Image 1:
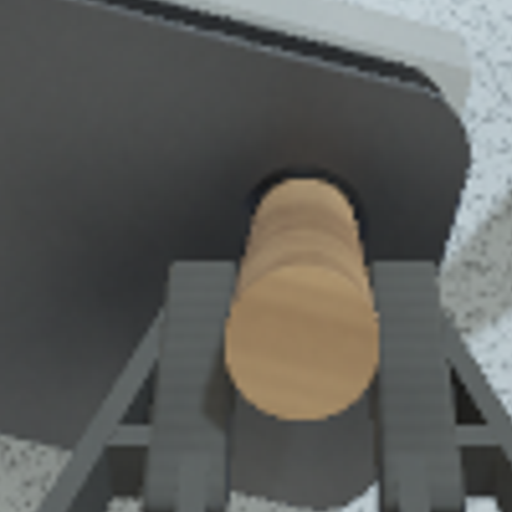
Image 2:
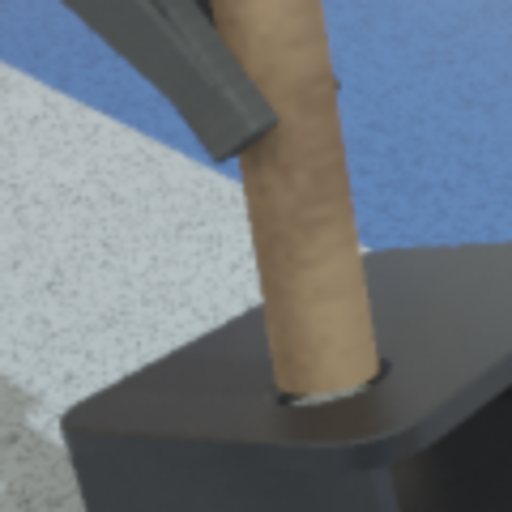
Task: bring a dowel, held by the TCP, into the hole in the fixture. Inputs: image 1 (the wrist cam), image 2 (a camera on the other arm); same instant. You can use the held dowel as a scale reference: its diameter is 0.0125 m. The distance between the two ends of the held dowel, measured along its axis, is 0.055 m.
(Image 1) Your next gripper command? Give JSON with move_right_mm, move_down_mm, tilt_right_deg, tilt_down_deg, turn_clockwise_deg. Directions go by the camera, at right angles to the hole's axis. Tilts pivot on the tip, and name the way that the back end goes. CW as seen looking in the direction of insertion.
{"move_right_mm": -0.2, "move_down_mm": 0.1, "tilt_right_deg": 0, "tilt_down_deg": 5, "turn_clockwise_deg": 0}
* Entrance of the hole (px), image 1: (302, 229)
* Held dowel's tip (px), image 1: (304, 229)
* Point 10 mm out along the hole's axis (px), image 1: (302, 250)
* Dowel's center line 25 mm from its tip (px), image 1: (303, 270)
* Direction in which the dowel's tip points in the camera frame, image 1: [0.00, -0.09, 1.00]
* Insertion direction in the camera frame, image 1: [0.00, -0.17, 0.99]
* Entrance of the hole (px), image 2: (327, 379)
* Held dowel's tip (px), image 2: (327, 375)
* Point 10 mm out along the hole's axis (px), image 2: (309, 301)
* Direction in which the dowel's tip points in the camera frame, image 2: [0.16, 0.96, 0.22]
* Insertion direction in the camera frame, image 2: [0.23, 0.95, 0.18]
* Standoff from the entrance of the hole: 1 mm
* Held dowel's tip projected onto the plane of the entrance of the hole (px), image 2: (328, 379)
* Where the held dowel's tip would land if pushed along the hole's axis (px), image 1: (304, 228)
